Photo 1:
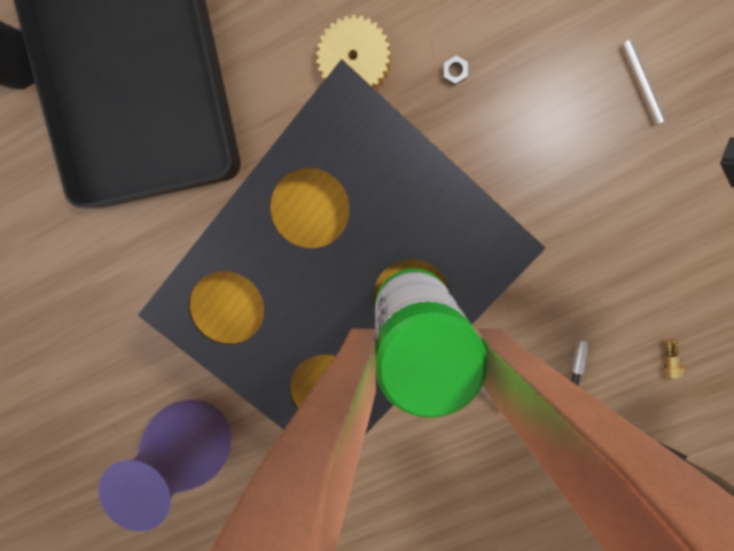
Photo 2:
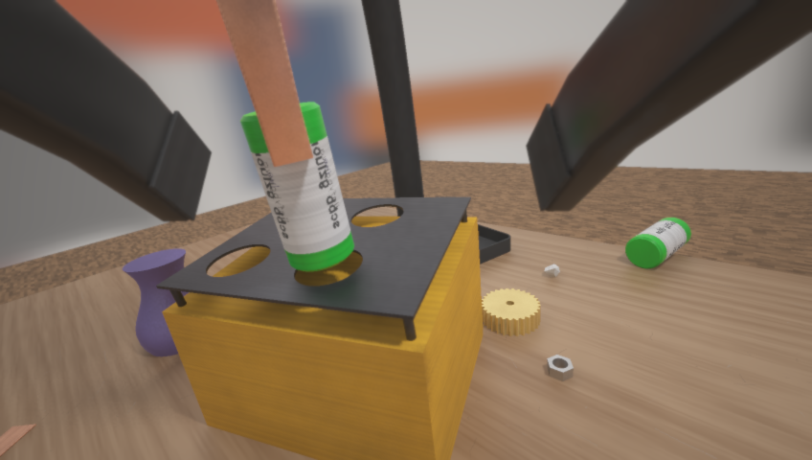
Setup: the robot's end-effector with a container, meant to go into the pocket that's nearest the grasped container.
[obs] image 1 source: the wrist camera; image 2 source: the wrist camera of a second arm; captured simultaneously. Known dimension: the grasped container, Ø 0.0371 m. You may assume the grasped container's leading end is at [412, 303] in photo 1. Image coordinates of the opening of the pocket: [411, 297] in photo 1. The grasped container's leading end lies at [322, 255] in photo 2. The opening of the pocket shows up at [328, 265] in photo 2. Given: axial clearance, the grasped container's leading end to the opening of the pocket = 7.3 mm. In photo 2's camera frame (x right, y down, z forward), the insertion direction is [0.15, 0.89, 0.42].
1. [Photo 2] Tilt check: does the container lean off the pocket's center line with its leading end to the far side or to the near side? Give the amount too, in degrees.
0°
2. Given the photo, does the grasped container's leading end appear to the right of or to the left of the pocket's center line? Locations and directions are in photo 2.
left
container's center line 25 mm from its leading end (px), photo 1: [416, 318]
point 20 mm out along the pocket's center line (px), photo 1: [414, 307]
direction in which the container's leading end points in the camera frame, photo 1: [0.02, -0.20, 0.98]
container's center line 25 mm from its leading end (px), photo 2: [311, 215]
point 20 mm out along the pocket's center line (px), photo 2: [319, 235]
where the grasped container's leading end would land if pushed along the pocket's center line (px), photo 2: [326, 266]
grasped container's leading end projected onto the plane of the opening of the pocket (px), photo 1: [411, 300]
